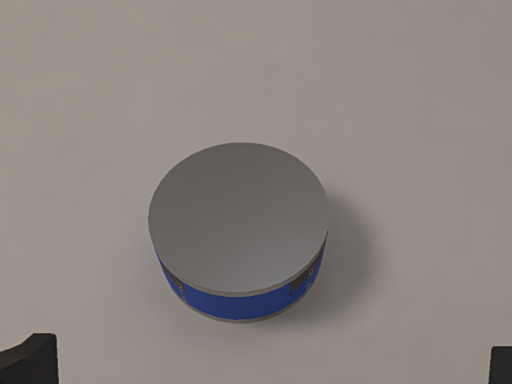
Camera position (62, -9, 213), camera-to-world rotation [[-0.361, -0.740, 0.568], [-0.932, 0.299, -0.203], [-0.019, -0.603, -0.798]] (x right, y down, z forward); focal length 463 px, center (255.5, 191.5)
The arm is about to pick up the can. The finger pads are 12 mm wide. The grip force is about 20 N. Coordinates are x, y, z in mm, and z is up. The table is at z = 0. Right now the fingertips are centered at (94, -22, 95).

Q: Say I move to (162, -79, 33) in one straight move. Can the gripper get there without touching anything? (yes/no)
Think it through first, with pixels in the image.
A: Path of the gripper's tip: (269, 367) to (327, 222)
Height above the table: 95 mm to 33 mm
After 96 mm, a finger hits the can at (191, 244).
Answer: no

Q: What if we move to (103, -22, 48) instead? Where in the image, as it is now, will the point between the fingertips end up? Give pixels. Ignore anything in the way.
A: (259, 383)

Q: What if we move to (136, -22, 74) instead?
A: (222, 267)

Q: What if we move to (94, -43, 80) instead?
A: (335, 356)
